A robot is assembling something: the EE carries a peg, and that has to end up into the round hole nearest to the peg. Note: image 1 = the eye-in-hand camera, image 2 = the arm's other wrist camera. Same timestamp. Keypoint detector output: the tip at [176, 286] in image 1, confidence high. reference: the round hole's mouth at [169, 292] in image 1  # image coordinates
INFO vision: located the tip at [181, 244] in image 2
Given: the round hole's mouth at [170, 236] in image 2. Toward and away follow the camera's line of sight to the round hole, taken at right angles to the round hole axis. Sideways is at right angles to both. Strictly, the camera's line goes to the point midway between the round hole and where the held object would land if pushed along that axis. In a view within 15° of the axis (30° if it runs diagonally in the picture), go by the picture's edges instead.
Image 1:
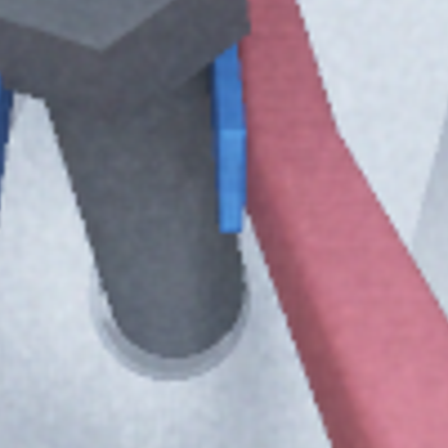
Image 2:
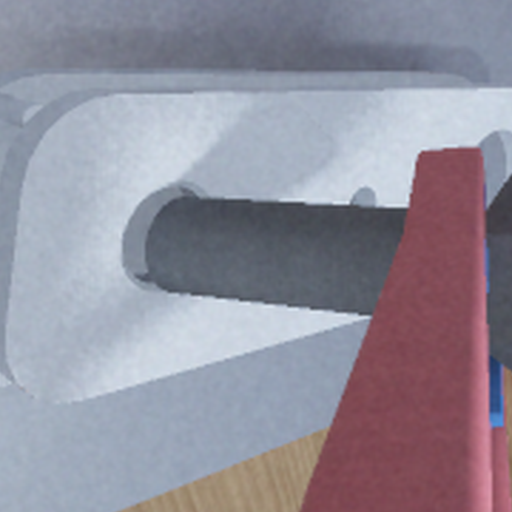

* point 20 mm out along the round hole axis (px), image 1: [171, 257]
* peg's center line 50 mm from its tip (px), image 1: [132, 102]
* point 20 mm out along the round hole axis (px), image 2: [234, 262]
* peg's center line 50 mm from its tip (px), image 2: [391, 262]
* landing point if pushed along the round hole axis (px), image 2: [171, 239]
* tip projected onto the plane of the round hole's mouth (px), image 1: [176, 292]
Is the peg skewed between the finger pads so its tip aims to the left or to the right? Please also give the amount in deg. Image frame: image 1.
right, 6°
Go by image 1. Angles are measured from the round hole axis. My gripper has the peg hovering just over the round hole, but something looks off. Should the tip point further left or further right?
Further left.
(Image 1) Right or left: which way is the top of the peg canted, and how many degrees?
Left, 7 degrees
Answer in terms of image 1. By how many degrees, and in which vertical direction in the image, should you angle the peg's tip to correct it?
11° up
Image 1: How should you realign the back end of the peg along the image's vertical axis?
Tilt it down
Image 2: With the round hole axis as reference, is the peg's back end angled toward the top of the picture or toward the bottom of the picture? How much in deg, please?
up, 12°
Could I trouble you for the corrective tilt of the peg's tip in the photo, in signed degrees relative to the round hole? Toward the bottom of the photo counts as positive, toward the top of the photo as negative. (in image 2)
-12°
